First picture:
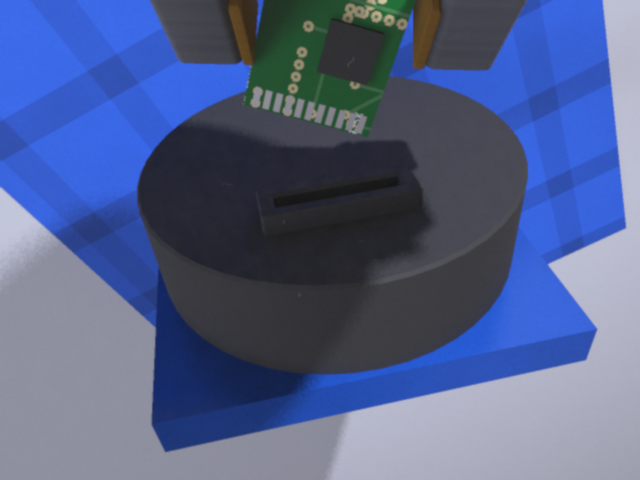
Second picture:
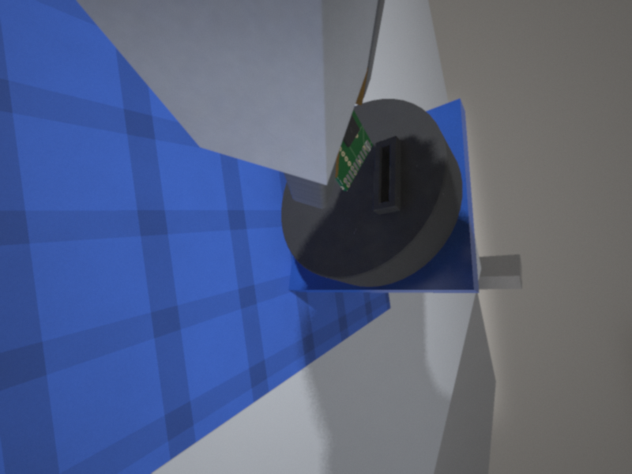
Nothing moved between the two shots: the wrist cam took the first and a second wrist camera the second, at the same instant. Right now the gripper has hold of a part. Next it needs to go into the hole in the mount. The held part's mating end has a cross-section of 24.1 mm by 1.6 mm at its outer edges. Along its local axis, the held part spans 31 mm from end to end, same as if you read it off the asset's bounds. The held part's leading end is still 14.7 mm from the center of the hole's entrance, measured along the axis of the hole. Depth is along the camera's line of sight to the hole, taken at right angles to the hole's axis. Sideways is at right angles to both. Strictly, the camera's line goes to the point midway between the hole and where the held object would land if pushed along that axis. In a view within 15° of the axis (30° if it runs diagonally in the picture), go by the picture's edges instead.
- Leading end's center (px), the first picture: [306, 119]
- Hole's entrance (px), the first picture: [337, 189]
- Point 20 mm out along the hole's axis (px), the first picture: [331, 97]
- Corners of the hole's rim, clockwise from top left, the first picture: [272, 195], [397, 173], [403, 182], [274, 206]
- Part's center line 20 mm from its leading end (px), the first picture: [335, 12]
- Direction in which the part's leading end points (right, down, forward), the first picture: [-0.26, 0.77, 0.58]
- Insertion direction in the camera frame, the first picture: [0.08, 0.76, 0.64]
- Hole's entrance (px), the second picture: [384, 172]
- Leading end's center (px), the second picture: [359, 167]
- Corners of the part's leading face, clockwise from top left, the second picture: [369, 145], [373, 145], [347, 191], [343, 191]
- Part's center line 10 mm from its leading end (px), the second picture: [346, 146]
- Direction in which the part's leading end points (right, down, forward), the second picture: [0.53, 0.59, 0.61]
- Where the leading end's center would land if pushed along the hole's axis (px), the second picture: [377, 183]
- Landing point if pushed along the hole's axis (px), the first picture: [313, 184]

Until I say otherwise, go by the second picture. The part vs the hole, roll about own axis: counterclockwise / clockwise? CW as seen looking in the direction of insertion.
Clockwise

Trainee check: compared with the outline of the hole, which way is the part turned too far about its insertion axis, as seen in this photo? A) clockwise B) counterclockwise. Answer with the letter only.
A

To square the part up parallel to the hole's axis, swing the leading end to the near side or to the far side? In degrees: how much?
Far side, 15 degrees

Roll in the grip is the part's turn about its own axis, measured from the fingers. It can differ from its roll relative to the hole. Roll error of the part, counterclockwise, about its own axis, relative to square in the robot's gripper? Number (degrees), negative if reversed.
0
